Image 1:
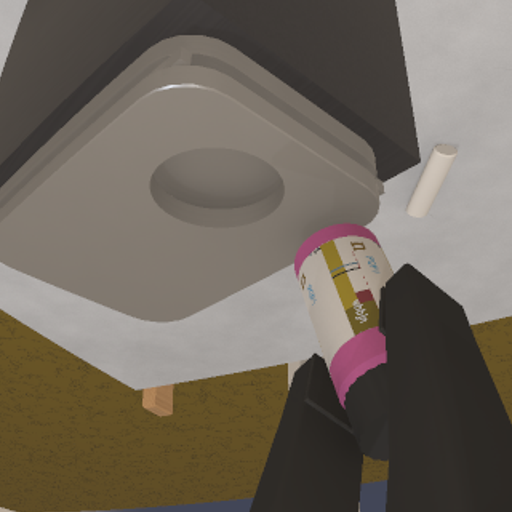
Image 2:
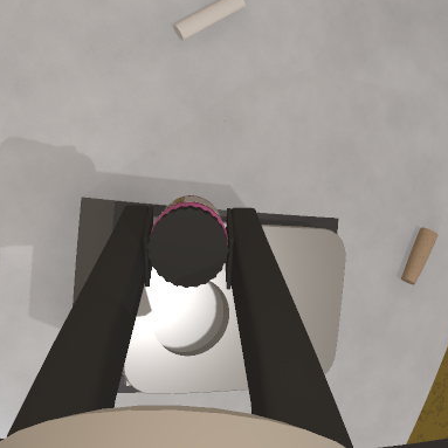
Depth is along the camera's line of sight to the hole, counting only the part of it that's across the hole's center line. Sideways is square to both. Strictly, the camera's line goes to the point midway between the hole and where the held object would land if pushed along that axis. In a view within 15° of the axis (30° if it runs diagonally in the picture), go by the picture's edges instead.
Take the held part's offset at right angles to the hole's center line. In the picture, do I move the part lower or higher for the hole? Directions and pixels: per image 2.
Move it lower in the picture.

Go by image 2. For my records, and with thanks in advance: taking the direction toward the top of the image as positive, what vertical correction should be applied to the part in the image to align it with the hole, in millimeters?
-34.9 mm

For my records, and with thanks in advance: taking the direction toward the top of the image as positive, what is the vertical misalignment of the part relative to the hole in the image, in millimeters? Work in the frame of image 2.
+34.9 mm

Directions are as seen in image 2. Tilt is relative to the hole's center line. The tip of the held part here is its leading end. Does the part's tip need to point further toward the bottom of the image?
Yes

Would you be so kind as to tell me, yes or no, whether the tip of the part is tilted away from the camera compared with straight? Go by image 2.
Yes

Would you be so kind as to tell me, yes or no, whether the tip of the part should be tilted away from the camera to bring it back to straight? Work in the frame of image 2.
No

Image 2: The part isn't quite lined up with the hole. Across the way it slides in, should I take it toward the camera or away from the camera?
away
